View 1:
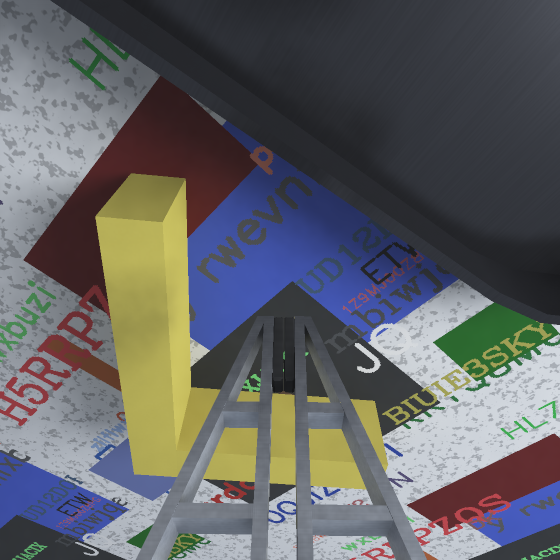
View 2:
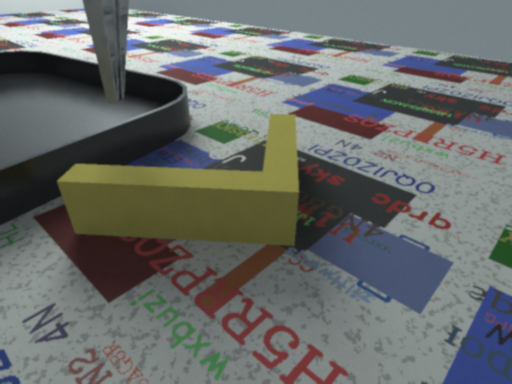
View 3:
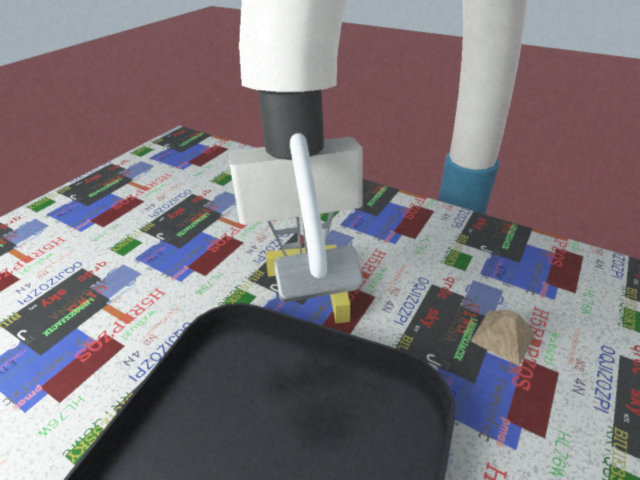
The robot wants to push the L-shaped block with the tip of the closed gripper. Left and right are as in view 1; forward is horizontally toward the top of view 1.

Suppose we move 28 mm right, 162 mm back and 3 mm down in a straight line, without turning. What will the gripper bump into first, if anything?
Nothing
